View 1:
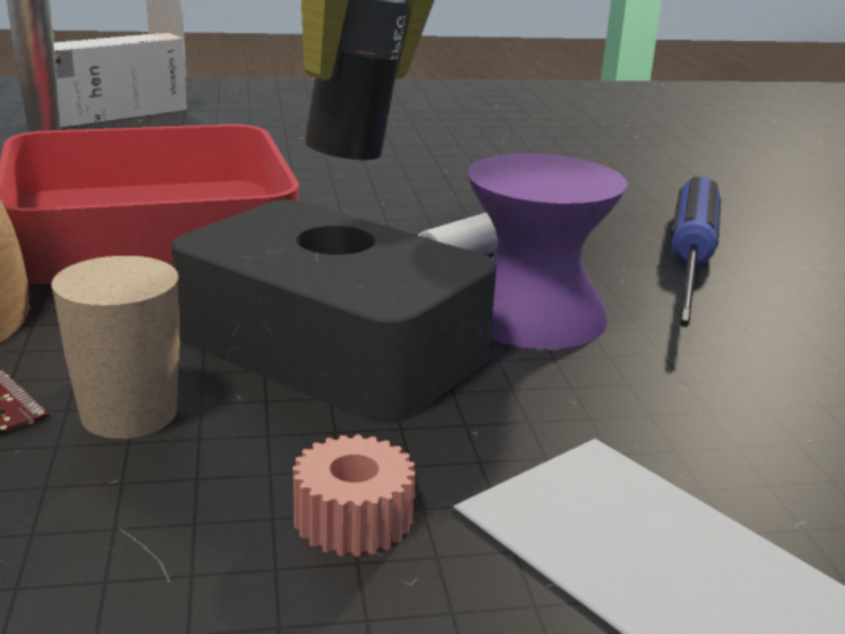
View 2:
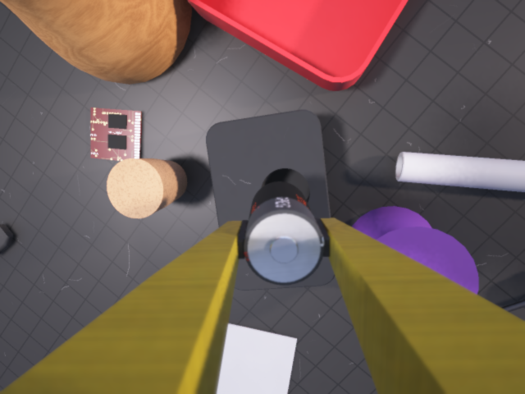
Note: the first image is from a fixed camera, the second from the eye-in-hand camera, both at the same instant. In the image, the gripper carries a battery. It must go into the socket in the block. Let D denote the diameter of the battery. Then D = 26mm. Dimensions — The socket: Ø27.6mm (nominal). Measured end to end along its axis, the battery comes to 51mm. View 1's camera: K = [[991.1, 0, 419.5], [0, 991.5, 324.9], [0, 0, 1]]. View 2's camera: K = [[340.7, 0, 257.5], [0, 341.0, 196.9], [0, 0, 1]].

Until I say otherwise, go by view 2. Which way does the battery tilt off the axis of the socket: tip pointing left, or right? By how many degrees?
8° left

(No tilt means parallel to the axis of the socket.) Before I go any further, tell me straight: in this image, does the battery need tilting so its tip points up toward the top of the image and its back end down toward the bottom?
No

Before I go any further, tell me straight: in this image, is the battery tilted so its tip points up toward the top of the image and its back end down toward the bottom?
Yes

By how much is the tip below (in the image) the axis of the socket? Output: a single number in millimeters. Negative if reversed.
+2.9

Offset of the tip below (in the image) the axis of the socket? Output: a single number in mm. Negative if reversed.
+2.9
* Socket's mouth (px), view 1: [335, 239]
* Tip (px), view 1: [342, 148]
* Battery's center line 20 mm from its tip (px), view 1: [352, 89]
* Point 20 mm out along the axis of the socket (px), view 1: [336, 184]
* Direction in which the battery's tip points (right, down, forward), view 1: [-0.19, 0.90, 0.39]
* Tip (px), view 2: [279, 208]
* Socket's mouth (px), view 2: [285, 192]
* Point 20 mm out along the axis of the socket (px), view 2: [281, 198]
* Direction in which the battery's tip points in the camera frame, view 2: [0.03, -0.22, 0.97]
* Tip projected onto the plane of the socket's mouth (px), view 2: [285, 198]
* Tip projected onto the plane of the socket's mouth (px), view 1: [341, 242]

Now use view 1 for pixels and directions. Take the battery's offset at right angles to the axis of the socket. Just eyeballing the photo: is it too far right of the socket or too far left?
It's too far right.

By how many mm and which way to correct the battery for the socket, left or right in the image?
2.1 mm left
